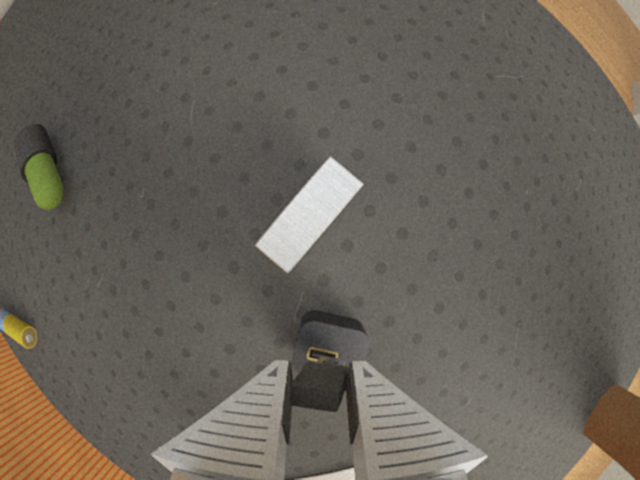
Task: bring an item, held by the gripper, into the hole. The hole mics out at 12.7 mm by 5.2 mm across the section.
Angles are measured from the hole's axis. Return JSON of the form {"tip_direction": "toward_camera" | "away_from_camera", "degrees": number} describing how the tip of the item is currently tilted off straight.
{"tip_direction": "away_from_camera", "degrees": 5}
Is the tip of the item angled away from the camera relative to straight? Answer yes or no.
yes
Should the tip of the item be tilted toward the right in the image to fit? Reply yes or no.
no
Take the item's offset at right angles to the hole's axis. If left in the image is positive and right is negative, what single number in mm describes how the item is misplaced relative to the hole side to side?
-4.4 mm
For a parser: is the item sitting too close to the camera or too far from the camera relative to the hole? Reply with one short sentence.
It is too far from the camera.
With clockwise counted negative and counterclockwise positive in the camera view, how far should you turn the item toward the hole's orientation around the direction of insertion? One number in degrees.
-13°
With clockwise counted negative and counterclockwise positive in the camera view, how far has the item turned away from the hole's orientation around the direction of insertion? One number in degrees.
+13°
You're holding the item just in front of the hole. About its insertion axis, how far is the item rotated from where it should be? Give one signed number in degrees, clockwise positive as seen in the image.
-13°
